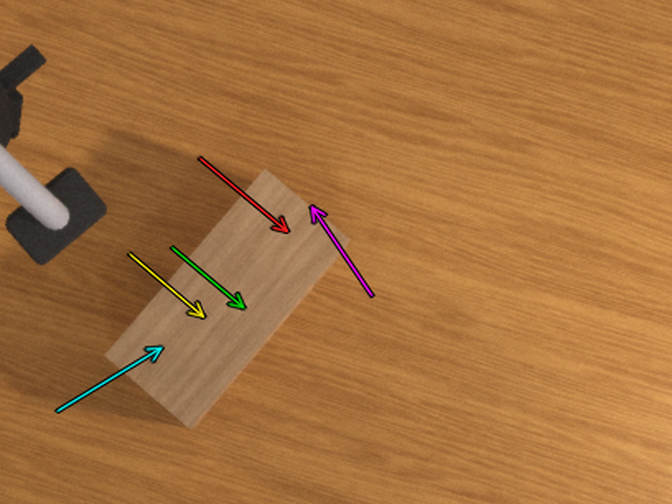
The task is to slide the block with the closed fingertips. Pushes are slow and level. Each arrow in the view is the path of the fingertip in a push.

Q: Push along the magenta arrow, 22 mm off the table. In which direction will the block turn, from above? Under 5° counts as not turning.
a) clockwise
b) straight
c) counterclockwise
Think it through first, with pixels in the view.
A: The push goes from (371, 295) to (312, 207).
In the view, it goes mostly up.
The center of mass is at (228, 301).
The push's line passes right of the center of mass.
Pushing up, right of the center of mass, turns it counterclockwise.
Answer: c
